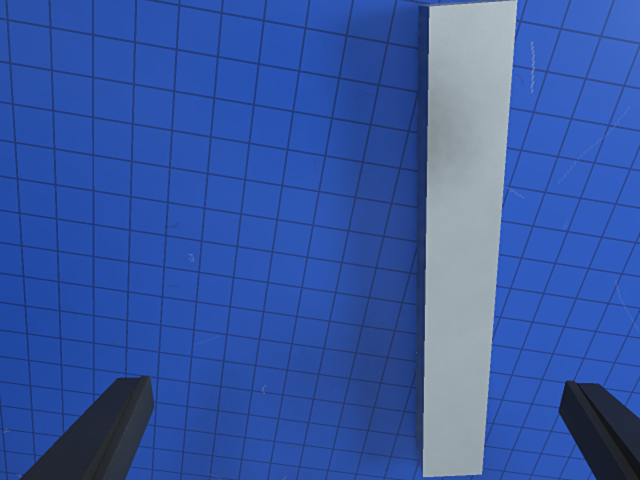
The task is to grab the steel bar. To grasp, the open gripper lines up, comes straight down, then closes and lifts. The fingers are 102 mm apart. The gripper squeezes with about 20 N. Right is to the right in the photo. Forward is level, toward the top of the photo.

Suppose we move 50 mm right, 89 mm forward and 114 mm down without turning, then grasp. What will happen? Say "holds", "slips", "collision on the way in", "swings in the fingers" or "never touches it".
swings in the fingers

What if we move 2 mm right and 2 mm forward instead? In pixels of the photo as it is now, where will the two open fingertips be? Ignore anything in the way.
(161, 384) and (572, 388)

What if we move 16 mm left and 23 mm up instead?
(47, 462) and (528, 467)

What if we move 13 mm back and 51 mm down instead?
(199, 323) and (495, 327)

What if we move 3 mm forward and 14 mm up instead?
(134, 421) and (587, 426)
